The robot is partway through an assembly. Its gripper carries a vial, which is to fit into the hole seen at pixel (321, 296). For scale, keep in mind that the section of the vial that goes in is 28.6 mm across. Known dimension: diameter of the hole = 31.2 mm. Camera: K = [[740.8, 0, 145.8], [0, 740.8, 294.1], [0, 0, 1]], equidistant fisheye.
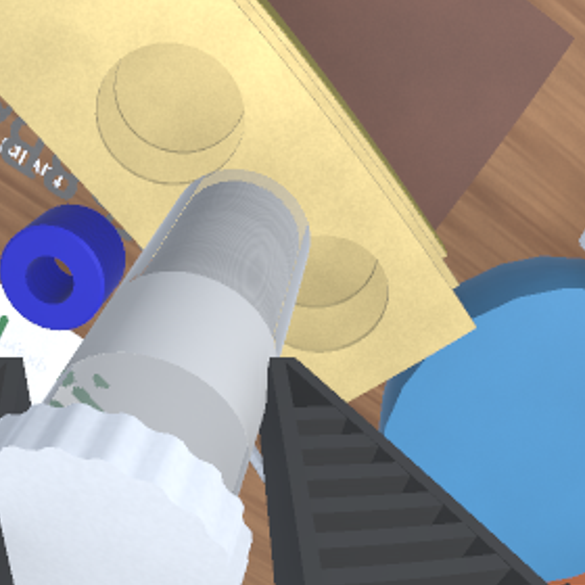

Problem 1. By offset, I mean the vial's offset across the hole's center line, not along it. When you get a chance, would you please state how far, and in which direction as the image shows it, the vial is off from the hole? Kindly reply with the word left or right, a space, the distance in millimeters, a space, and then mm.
left 17.1 mm
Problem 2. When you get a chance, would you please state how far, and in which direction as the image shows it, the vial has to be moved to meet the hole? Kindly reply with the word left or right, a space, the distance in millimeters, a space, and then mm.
right 17.1 mm
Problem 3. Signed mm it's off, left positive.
17.1 mm
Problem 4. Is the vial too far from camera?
No
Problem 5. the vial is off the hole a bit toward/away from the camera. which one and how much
toward, 22.2 mm
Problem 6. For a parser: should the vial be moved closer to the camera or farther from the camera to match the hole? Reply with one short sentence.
It should be moved farther from the camera.
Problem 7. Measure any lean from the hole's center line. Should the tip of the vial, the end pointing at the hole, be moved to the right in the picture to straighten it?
No
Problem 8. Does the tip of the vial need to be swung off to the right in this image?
No.
